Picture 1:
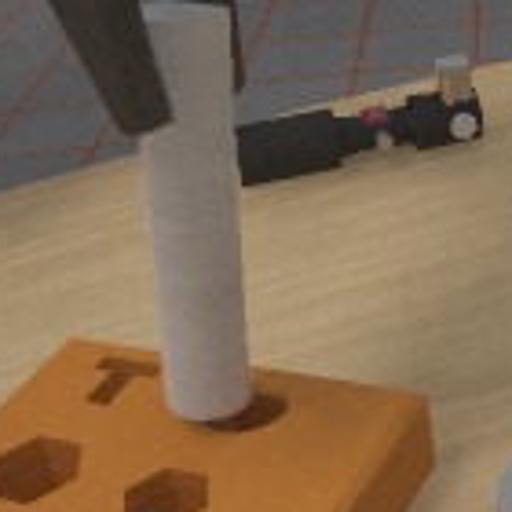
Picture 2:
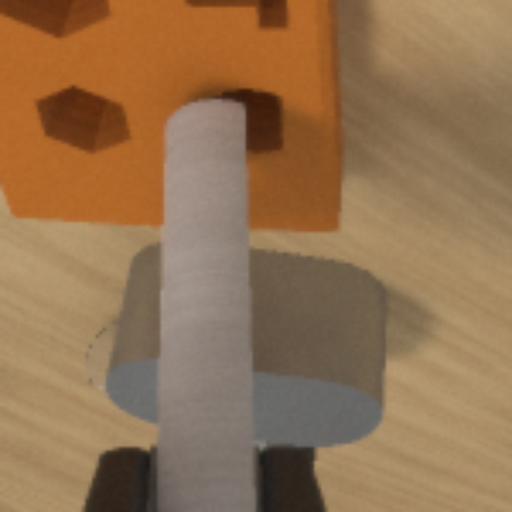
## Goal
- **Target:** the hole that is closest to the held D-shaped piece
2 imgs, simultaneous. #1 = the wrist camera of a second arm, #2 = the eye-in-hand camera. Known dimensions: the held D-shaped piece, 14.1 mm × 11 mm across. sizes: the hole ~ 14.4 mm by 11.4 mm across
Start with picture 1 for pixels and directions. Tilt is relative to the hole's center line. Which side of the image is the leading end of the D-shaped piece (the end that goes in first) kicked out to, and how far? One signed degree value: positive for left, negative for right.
7°
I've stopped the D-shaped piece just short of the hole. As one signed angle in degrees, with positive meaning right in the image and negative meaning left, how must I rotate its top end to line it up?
-7°
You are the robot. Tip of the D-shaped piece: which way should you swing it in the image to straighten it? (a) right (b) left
a
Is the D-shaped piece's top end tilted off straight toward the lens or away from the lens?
Away from the lens, 3 degrees.
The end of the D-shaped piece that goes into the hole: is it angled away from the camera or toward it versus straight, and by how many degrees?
Toward the camera, 3°
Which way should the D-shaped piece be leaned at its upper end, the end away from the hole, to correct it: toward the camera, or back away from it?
Toward the camera
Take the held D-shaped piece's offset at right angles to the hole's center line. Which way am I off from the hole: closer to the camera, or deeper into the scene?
Closer to the camera.
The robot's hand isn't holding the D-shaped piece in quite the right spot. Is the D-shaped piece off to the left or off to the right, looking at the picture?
It's off to the left.
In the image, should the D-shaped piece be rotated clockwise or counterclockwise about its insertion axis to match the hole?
counterclockwise
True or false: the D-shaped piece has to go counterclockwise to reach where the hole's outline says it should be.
True.
